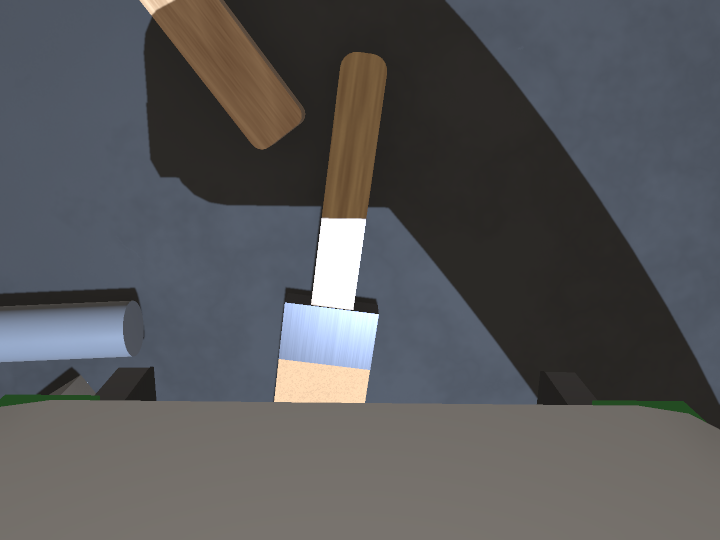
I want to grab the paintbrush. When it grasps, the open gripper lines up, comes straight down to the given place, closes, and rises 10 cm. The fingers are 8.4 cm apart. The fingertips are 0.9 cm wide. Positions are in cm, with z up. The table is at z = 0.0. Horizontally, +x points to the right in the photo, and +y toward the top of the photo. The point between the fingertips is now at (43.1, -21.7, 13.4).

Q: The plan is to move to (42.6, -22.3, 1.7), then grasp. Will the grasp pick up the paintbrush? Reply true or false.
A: false

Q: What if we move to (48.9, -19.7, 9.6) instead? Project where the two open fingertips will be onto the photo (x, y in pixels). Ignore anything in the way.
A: (407, 254) and (713, 259)

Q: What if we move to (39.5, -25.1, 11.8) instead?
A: (46, 477) and (370, 479)

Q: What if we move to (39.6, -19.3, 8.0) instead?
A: (85, 229) and (371, 233)

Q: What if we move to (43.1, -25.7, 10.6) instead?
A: (199, 470) and (498, 473)

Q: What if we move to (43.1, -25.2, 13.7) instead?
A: (166, 531) and (529, 533)

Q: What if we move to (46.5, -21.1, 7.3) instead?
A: (323, 279) and (589, 283)

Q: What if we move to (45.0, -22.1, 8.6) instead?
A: (273, 323) and (553, 326)
